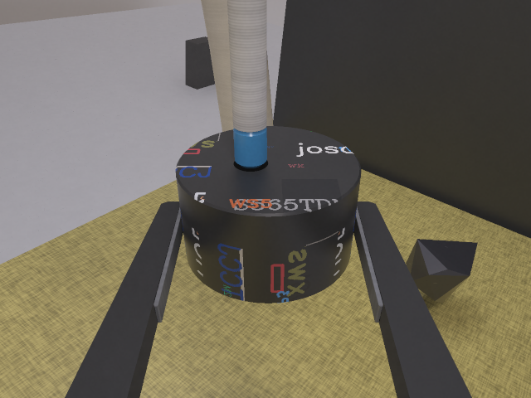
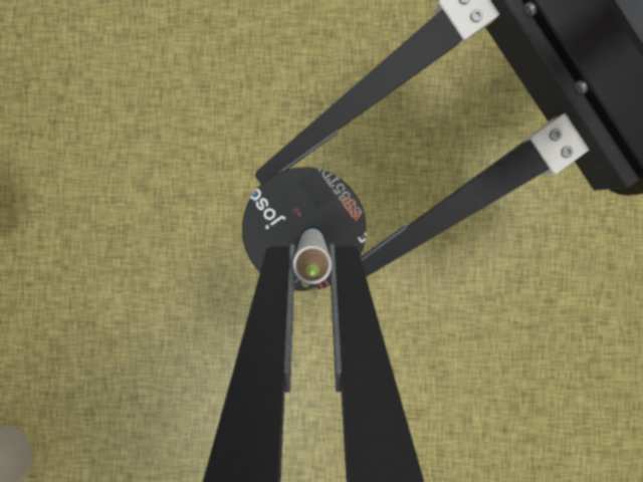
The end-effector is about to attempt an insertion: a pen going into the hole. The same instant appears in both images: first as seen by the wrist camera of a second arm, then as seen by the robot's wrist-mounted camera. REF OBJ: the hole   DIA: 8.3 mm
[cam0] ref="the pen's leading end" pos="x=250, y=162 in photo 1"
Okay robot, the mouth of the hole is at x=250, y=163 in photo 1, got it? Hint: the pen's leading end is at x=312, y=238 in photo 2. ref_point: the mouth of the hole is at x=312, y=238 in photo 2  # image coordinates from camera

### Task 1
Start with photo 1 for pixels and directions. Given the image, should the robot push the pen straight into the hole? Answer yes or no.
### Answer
Yes. It's lined up and straight, so guide it straight in.
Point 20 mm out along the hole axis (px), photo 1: x=248, y=81
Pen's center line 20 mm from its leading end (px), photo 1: x=248, y=80
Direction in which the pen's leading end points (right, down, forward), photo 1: [0.00, 0.84, 0.55]
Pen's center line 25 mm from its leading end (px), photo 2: x=312, y=243
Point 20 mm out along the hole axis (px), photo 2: x=312, y=242
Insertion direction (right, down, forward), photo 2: [-0.02, -0.08, 1.00]
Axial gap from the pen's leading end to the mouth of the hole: 0.1 mm
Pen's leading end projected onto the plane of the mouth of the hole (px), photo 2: x=312, y=238
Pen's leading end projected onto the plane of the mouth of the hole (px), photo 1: x=250, y=163
